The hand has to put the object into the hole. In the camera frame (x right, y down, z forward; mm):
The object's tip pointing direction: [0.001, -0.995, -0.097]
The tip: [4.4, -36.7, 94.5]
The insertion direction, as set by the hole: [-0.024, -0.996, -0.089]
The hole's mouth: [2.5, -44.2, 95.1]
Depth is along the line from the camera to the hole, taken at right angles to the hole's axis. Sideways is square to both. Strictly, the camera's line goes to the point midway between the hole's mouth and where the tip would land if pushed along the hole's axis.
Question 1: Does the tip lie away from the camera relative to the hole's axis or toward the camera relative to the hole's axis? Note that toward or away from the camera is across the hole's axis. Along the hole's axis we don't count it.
Toward
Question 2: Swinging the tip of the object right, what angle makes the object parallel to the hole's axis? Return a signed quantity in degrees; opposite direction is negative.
-1
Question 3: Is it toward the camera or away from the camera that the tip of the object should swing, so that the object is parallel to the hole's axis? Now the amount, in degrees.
0 degrees
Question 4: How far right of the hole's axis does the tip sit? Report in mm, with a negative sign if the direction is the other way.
1.8
